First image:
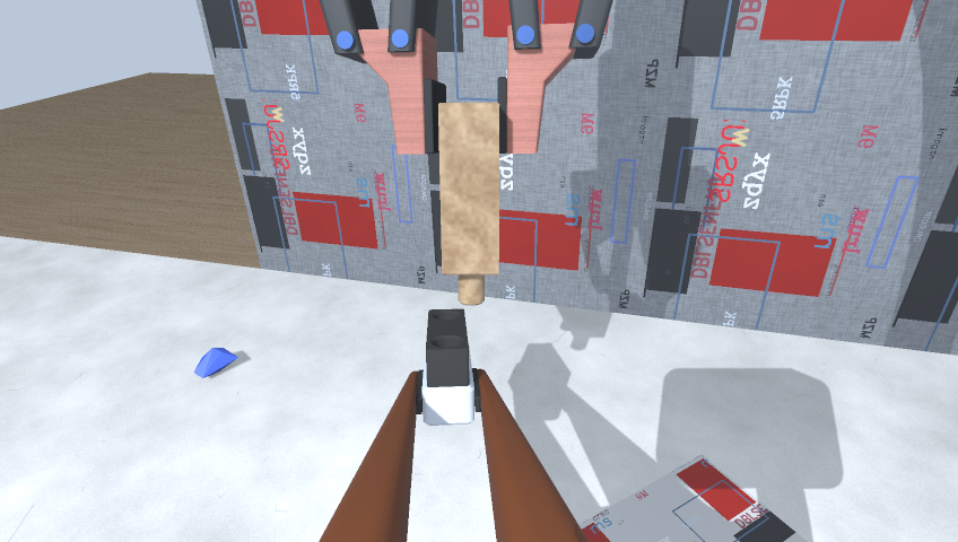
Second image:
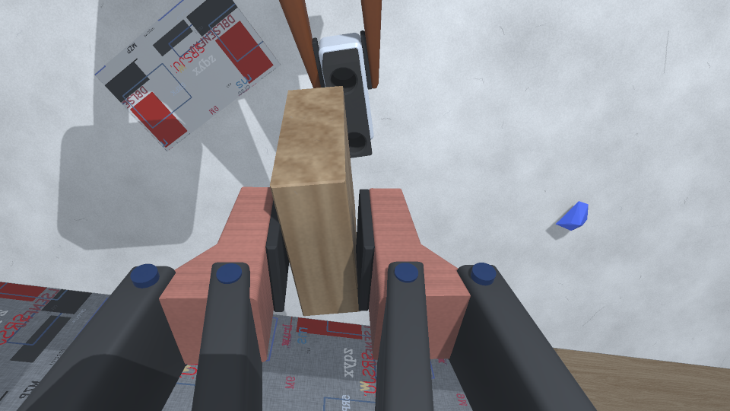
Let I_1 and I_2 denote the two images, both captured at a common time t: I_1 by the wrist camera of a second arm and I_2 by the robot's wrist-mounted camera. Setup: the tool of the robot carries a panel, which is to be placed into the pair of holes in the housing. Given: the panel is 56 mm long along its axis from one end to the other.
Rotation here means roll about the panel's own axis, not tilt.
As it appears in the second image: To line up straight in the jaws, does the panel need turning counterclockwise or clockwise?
clockwise
